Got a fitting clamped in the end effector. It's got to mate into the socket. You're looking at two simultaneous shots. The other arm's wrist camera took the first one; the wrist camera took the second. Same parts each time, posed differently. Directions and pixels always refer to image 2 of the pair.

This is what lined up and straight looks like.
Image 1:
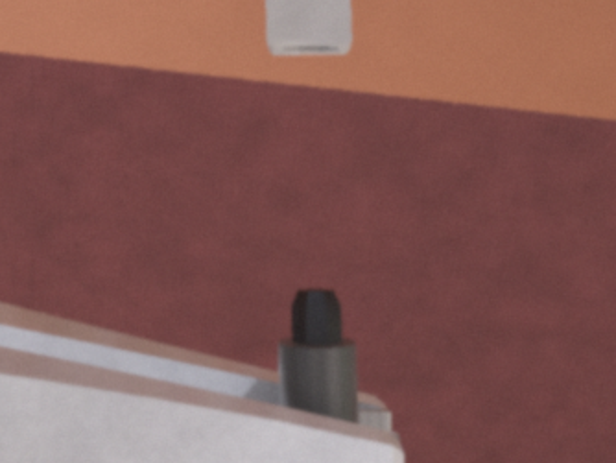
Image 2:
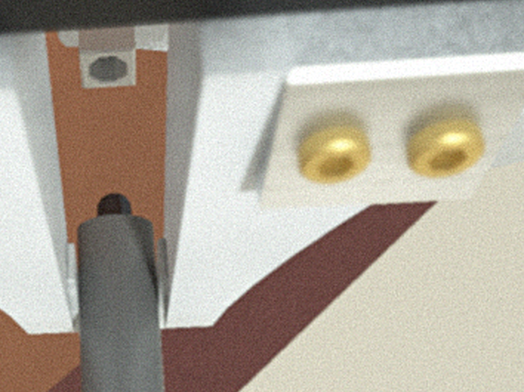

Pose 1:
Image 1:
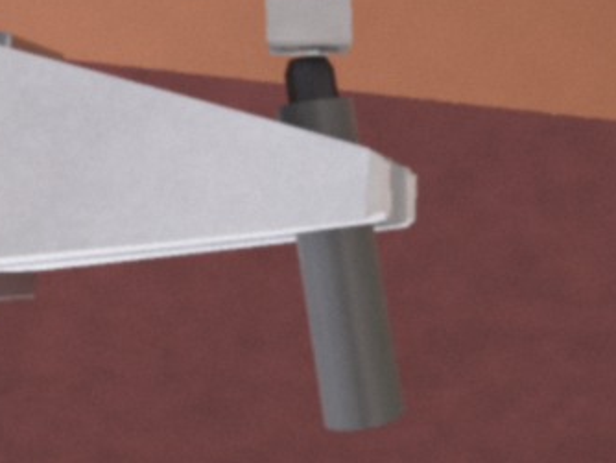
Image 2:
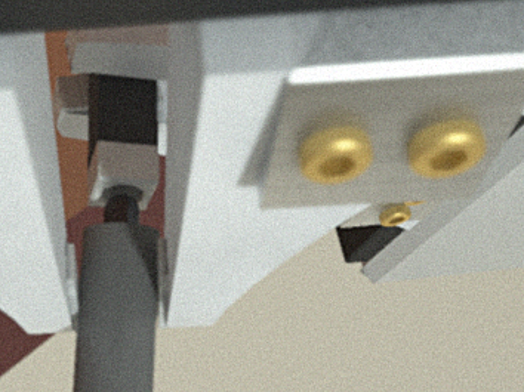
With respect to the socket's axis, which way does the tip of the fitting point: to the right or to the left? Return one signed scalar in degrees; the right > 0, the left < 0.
3
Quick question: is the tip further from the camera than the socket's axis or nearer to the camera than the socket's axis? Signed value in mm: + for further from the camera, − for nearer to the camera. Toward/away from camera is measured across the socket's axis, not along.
0
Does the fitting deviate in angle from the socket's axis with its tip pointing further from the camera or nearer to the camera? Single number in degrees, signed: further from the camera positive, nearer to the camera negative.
-7
